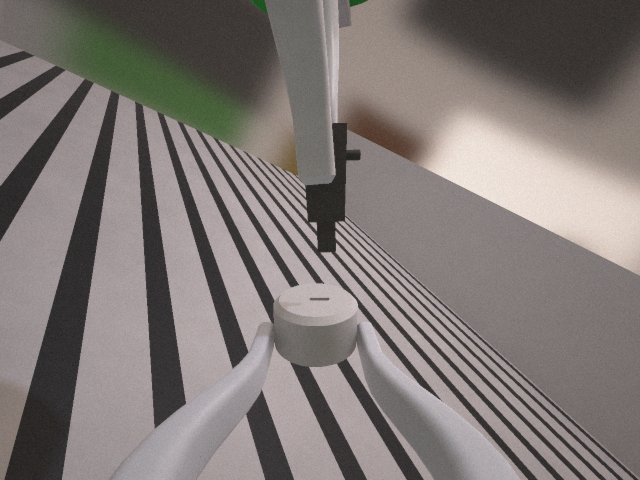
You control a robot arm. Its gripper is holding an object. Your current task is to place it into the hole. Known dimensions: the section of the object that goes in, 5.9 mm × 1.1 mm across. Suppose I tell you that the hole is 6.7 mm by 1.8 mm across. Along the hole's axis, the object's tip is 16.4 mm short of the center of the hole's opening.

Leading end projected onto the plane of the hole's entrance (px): (326, 298)
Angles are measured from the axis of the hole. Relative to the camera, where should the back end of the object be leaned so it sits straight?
Toward the camera
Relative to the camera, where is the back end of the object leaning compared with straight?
Away from the camera
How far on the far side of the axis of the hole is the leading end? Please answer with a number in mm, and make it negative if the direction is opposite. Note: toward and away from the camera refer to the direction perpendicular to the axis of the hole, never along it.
0.6
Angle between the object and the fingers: 4 deg
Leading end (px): (326, 251)
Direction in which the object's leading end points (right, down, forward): [0.03, 0.98, 0.20]
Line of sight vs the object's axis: 76 deg
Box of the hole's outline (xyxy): [309, 297, 329, 300]
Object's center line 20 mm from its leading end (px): (325, 189)
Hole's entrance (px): (319, 298)
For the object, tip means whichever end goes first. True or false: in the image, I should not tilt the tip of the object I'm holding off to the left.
False
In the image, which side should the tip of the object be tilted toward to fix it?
Left
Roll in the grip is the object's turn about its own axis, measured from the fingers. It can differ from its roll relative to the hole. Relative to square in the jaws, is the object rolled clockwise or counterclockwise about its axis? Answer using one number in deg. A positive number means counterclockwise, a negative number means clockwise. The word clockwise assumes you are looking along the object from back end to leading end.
12
